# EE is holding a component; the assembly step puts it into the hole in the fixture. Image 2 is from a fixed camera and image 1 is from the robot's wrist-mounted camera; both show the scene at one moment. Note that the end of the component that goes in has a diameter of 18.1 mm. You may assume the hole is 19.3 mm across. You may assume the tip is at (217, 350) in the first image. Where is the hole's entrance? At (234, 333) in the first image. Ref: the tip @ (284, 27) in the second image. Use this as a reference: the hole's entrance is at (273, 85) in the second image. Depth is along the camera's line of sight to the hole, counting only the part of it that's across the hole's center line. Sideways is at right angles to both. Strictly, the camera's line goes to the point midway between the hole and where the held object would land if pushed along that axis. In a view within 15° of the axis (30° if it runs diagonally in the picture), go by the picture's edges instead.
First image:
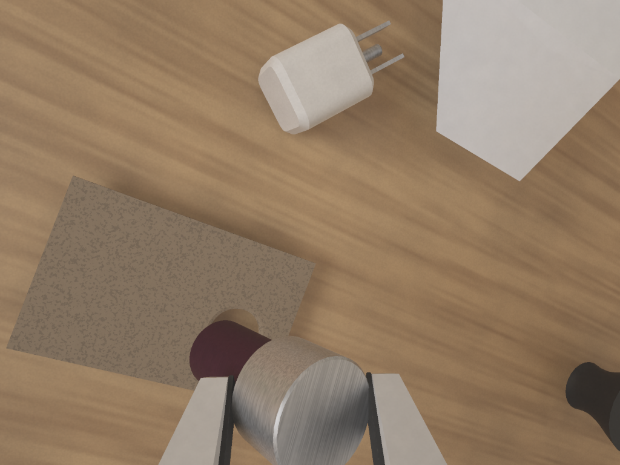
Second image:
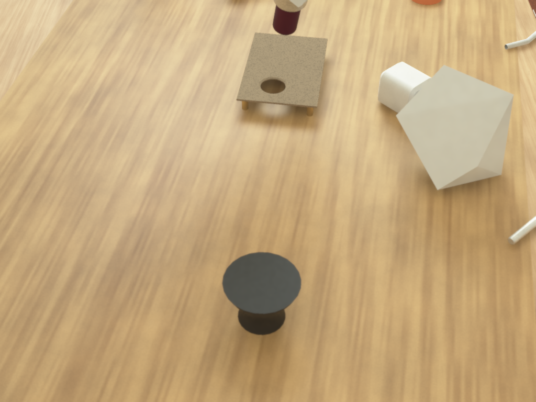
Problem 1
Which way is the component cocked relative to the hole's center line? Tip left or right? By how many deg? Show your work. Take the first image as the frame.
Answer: Tip at (217, 350)
30 mm back along its center line: (277, 389)
If it were straight, that would be at (235, 402)
The difference has a component of 44.9 px right
At about 4.73 px/mm, that's 44.9 / 4.73 = 9.5 mm
Its back end leans asin(9.5 / 30) = 18° that way, so its tip points left
Final answer: Left, 18 degrees

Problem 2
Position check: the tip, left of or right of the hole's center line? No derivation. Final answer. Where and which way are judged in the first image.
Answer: Left

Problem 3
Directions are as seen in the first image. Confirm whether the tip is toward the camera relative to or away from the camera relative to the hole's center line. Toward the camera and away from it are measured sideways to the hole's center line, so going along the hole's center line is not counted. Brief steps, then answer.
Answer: The first image: tip at (217, 350), hole at (234, 333)
The second image: tip at (284, 27), hole at (273, 85)
Let g be the gap along the axis, d the offset away from the first image's camera, and s the offset to the right in the first image
s ≈ -7.0 mm
In the first image it looks 1.9 mm out along the axis: 0.37 g + 0.93 d + 0.05 s = 1.9
In the second image it looks 42.4 mm out along the axis: 0.81 g - 0.34 d - 0.48 s = 42.4
Solving: g = 42.2 mm, d = -14.4 mm
Final answer: Toward
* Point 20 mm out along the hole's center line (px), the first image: (244, 353)
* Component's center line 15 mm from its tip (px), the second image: (287, 13)
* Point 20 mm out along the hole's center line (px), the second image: (273, 63)
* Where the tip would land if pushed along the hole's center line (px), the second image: (283, 74)
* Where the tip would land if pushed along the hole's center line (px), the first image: (202, 308)

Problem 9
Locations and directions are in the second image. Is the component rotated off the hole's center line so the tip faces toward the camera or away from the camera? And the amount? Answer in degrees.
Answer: Away, 18 degrees

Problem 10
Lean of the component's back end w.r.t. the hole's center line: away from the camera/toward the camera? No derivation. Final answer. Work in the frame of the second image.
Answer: Toward
